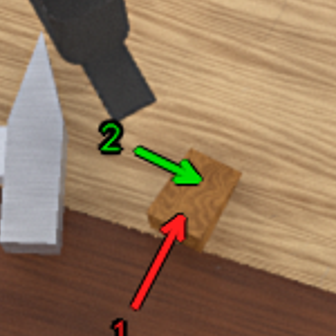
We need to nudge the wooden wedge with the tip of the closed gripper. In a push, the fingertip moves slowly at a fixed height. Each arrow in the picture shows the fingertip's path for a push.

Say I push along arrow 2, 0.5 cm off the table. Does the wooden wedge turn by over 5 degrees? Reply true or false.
true
